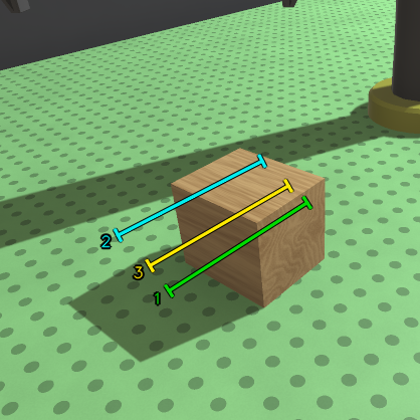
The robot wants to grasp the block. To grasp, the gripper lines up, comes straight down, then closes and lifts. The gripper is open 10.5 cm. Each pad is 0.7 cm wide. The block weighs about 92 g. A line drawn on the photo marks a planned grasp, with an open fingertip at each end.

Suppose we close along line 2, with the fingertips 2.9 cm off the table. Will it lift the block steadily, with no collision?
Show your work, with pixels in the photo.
Open fingertips: [118, 235] and [262, 161]
Way in: clear.
Between the pads: nothing. They close 0.7 cm to the side of it.
Answer: No.
